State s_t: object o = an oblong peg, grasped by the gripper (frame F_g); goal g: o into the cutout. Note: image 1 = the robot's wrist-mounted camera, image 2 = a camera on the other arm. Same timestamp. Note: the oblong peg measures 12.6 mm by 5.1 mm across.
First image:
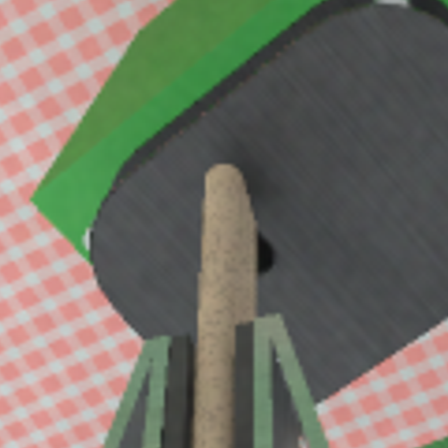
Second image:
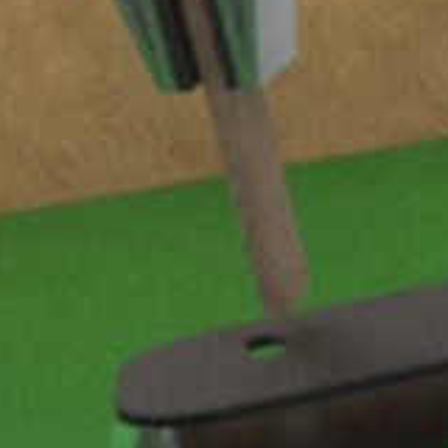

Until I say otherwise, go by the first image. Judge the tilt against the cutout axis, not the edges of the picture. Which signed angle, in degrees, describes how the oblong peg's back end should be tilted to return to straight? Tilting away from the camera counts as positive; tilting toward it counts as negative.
-8°
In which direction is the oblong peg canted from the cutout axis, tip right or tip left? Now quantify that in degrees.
Left, 7°
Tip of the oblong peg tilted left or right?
Left
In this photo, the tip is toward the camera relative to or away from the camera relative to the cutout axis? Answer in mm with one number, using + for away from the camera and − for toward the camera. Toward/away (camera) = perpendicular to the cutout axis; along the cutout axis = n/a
-8.1
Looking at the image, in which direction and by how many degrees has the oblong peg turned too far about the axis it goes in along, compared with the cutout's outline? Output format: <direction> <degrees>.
clockwise 27
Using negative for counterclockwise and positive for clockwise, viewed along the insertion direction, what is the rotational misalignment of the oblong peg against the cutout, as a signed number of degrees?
+27°
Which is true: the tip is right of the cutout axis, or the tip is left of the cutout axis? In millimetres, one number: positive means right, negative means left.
-2.6
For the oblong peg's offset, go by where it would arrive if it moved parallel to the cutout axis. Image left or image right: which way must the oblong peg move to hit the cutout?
Image right
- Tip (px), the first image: (230, 201)
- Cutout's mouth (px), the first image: (239, 241)
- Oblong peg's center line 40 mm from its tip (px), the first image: (227, 389)
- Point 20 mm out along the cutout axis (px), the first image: (224, 304)
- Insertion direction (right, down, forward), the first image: [0.11, -0.40, 0.91]
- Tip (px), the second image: (286, 297)
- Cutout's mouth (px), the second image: (264, 344)
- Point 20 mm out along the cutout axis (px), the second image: (237, 220)
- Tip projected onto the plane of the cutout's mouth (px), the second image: (293, 327)
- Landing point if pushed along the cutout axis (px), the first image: (234, 187)
